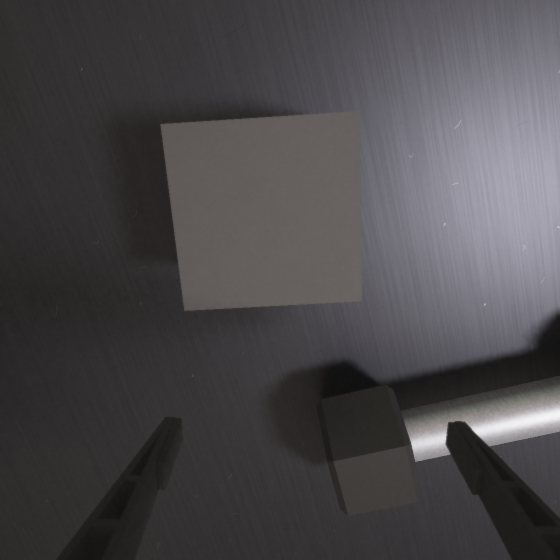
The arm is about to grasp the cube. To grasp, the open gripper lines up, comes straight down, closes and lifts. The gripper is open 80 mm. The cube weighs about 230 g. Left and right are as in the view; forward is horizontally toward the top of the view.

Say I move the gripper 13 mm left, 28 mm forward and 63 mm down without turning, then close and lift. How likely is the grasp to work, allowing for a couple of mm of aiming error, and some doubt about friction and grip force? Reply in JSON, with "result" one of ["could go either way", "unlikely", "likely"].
{"result": "could go either way"}

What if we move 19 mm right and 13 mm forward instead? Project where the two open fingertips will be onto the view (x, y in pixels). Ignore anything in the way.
(244, 390) and (515, 394)

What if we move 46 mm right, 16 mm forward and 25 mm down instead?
(328, 346) and (559, 350)

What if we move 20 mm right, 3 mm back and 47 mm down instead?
(257, 365) and (455, 368)

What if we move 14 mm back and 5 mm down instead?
(188, 458) and (436, 462)
